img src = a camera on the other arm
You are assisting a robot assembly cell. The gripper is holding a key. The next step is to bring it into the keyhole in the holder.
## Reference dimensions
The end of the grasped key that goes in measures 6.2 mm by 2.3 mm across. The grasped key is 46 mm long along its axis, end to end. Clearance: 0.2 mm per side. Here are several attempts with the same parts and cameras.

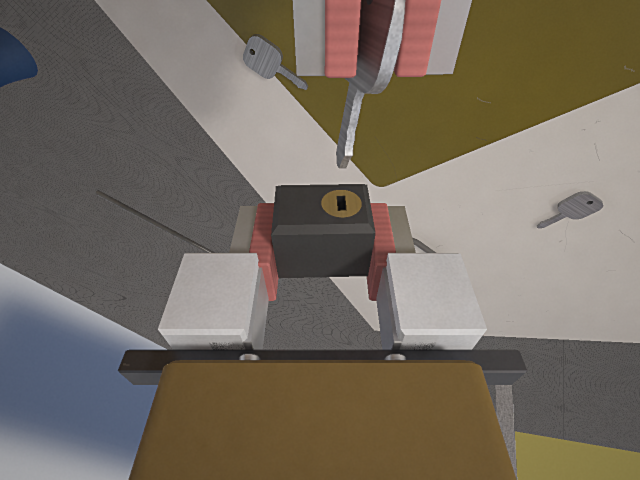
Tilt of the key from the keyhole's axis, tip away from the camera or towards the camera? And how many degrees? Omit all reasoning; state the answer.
10° towards
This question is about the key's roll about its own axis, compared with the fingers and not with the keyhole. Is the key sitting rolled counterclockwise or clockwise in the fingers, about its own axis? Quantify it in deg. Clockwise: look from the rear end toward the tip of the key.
17° counterclockwise
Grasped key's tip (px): [341, 166]
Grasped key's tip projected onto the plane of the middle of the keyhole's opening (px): [340, 193]
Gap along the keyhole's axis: 10 mm

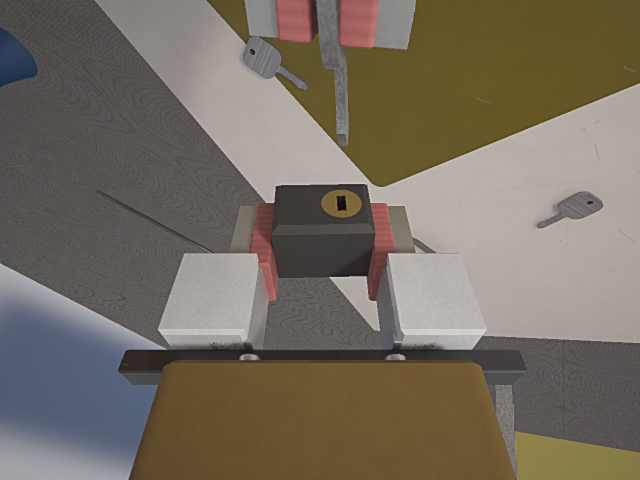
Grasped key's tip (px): [343, 144]
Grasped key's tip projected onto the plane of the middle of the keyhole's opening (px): [340, 196]
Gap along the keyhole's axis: 19 mm

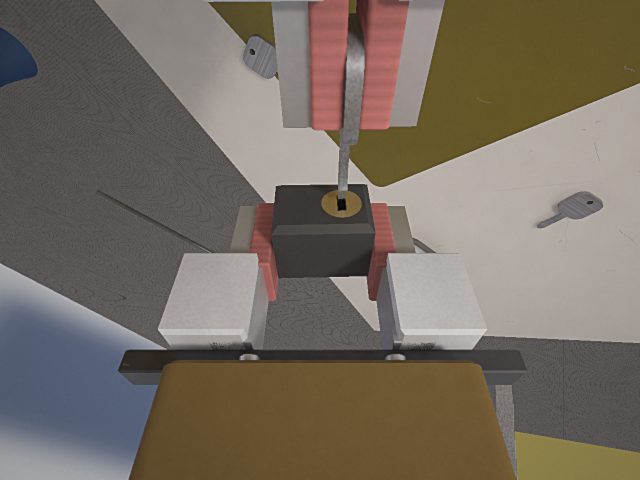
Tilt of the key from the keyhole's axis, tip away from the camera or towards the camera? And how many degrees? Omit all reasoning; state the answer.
0°
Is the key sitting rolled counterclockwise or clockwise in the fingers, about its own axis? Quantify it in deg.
0°
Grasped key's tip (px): [341, 196]
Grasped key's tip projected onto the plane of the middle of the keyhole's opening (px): [341, 203]
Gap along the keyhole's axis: 3 mm

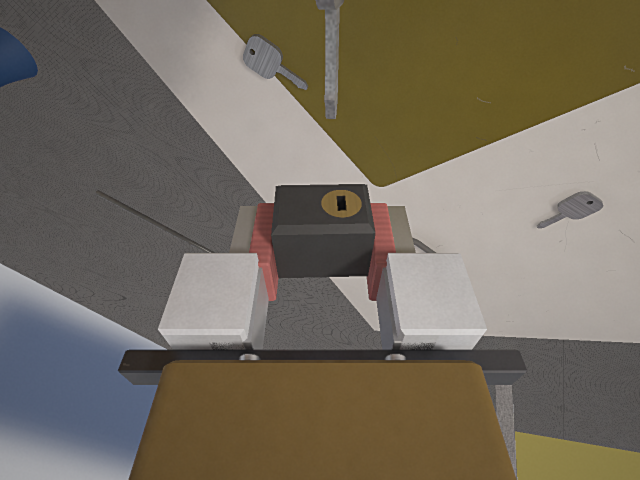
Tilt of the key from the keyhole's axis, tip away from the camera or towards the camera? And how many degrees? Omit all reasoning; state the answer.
9° towards
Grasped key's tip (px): [331, 117]
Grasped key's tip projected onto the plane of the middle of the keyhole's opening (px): [329, 201]
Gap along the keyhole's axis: 28 mm
